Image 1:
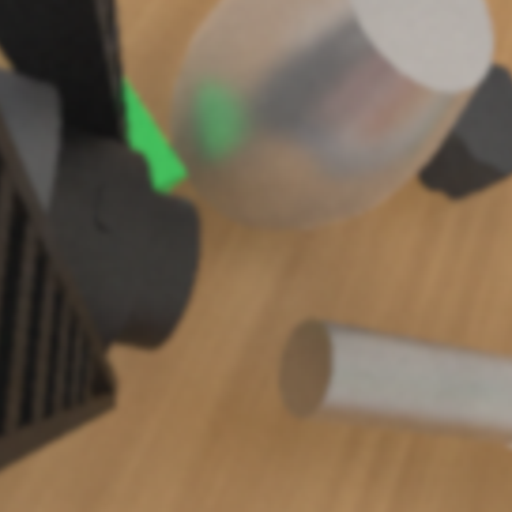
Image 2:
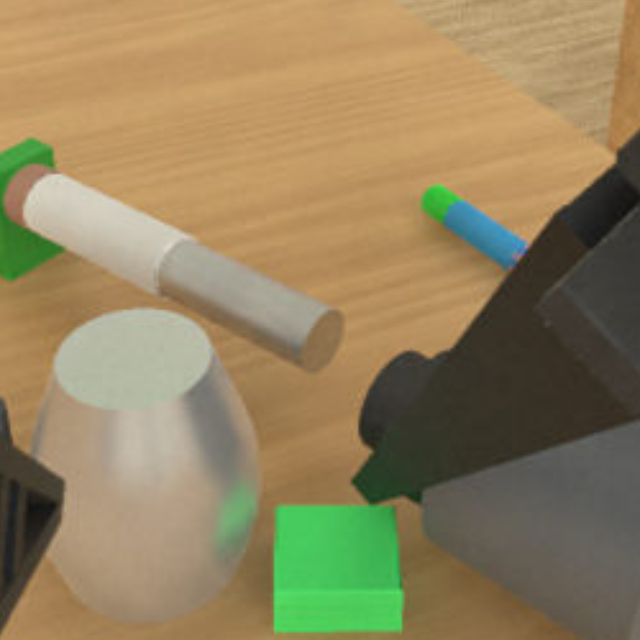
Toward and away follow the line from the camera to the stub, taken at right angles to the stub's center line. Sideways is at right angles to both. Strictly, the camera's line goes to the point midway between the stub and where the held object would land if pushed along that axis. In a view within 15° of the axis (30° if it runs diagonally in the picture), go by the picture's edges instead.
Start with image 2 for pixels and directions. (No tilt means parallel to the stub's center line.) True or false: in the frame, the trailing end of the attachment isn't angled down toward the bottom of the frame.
False
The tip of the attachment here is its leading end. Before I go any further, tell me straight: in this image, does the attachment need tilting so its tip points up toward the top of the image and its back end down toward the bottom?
No
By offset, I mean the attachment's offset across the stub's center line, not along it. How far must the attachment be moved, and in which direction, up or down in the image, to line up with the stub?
5 mm up
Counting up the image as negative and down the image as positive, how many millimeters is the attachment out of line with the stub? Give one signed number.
+5 mm
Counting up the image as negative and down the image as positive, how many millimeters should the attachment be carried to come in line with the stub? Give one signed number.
-5 mm
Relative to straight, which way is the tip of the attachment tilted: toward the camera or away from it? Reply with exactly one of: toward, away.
away
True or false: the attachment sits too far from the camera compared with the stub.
False
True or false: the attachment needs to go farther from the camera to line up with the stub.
True
